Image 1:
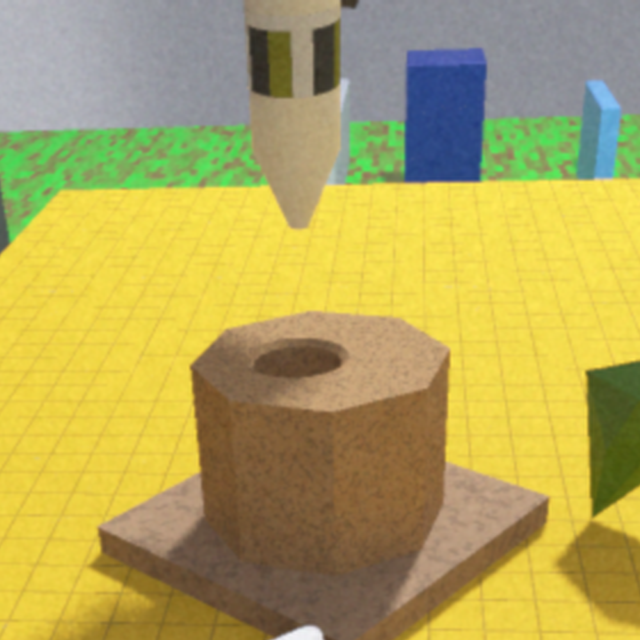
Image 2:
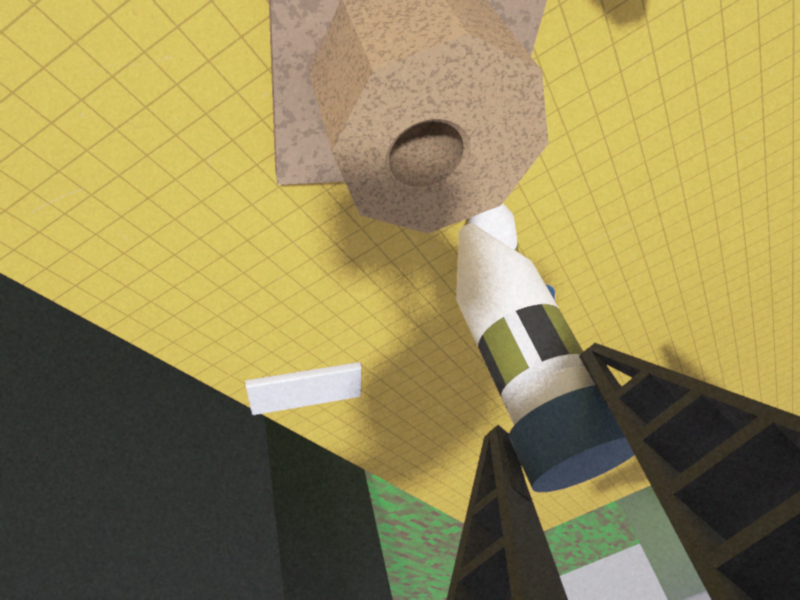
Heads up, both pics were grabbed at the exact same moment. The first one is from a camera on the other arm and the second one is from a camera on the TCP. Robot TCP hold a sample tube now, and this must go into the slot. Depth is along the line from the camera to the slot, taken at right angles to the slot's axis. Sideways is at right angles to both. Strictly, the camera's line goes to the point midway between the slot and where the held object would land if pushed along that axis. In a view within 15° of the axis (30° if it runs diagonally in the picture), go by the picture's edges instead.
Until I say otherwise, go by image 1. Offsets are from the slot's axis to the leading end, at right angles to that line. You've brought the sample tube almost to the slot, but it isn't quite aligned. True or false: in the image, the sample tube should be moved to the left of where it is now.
True

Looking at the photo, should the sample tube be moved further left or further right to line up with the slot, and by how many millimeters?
Further left, 2 mm

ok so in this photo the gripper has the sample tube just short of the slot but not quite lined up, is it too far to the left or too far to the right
too far to the right

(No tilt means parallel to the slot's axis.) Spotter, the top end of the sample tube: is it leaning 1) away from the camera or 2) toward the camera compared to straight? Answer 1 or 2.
2

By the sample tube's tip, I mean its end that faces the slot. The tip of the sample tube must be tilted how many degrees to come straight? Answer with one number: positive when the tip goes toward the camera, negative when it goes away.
+7°

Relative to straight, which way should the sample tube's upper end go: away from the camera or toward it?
Its upper end should go away from the camera.
